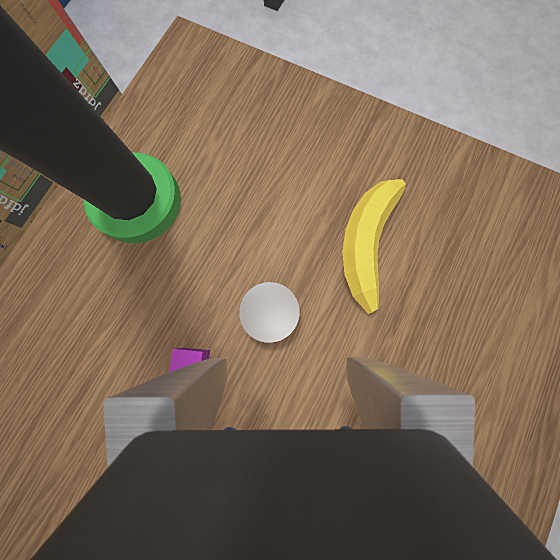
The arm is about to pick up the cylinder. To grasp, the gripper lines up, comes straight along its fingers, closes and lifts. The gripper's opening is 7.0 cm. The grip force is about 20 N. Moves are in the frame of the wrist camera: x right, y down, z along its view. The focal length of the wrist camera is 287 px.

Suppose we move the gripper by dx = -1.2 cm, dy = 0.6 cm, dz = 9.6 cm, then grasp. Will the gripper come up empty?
Yes
